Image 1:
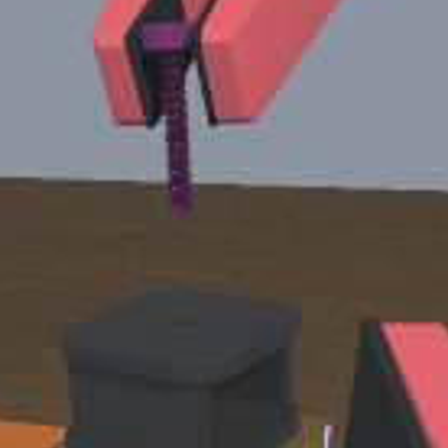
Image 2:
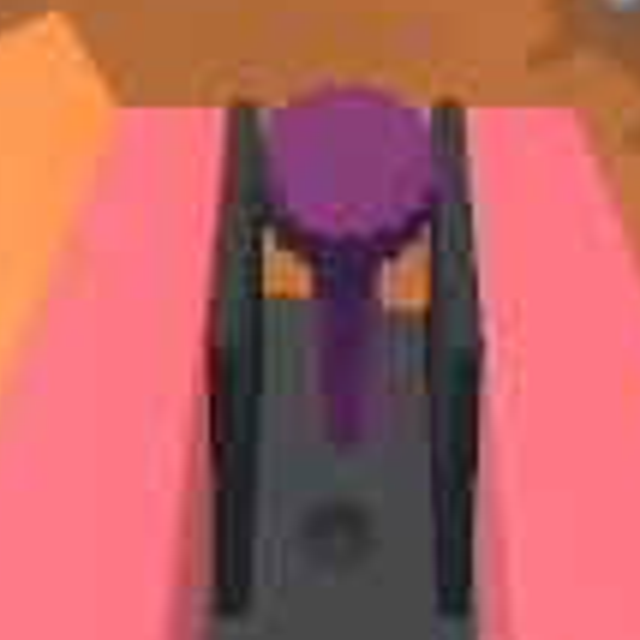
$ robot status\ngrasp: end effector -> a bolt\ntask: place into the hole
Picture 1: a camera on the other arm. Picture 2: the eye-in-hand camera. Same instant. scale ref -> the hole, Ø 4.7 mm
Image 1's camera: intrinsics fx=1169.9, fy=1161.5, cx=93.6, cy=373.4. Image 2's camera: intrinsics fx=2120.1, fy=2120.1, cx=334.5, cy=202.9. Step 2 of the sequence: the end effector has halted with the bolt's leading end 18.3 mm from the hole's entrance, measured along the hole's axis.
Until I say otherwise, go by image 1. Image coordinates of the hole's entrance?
(188, 319)

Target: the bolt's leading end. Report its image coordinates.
(181, 211)

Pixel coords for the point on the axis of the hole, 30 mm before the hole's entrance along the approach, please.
(186, 138)

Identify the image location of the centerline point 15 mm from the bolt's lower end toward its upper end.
(176, 117)

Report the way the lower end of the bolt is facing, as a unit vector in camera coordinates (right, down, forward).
[0.08, 0.94, 0.33]

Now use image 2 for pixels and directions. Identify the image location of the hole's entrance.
(339, 538)

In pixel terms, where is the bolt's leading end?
(344, 421)

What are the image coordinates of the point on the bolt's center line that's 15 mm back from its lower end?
(345, 299)

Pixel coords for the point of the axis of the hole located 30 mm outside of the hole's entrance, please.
(318, 330)

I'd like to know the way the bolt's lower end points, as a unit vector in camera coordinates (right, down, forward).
[0.00, 0.54, 0.84]

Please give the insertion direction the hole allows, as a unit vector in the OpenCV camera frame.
[0.04, 0.53, 0.84]

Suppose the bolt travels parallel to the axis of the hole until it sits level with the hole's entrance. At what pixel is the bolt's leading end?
(354, 538)

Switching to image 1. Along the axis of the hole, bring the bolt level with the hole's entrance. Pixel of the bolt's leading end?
(182, 319)

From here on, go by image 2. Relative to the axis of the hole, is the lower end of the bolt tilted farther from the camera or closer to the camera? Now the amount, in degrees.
0 deg

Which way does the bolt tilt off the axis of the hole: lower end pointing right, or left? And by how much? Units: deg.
2 deg left

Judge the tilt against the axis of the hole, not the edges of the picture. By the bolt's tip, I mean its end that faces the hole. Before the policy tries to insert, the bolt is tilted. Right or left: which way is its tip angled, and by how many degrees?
Left, 2 degrees
